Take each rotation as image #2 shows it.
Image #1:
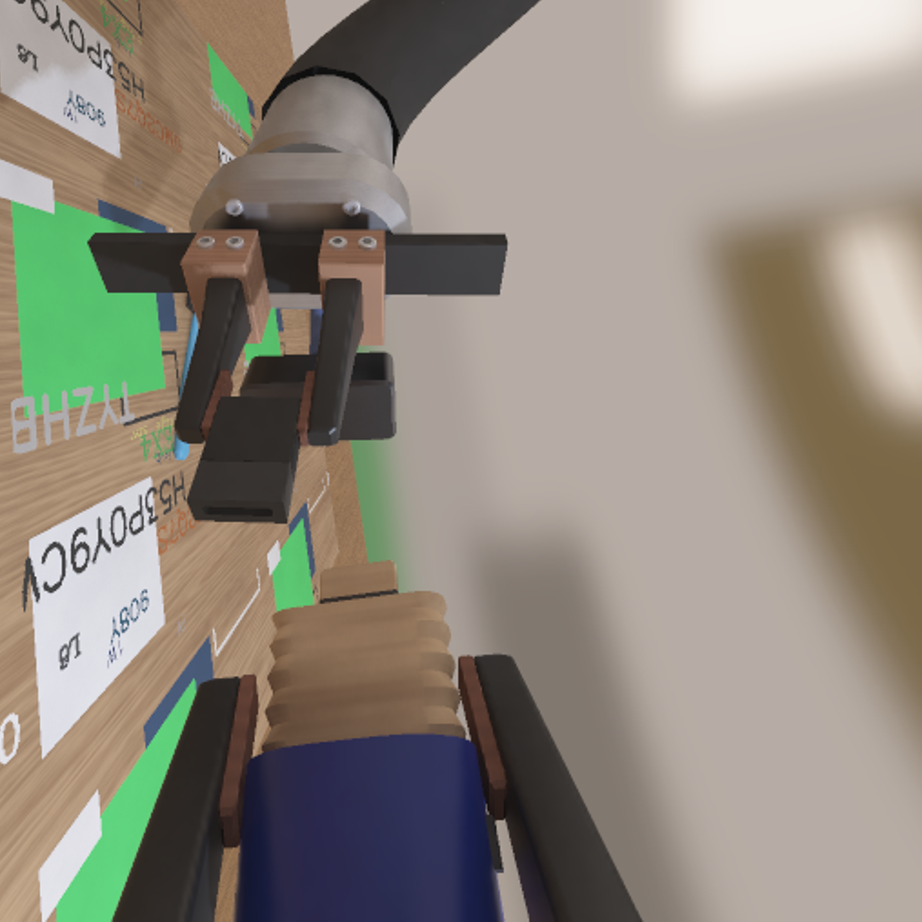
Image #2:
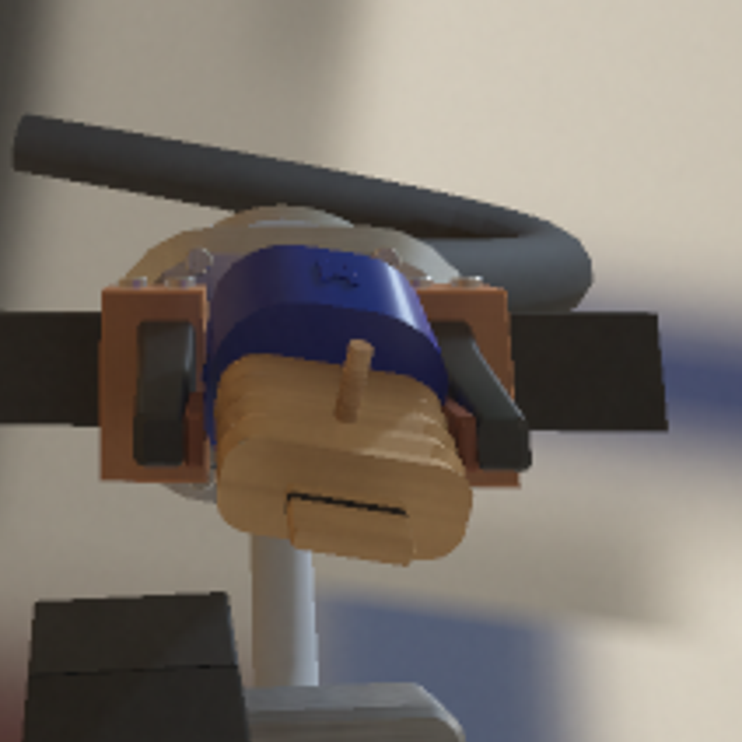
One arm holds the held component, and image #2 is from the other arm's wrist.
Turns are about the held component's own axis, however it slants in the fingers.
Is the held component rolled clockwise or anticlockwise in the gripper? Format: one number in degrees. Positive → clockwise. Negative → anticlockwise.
+10

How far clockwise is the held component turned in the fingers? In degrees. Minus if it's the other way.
+10
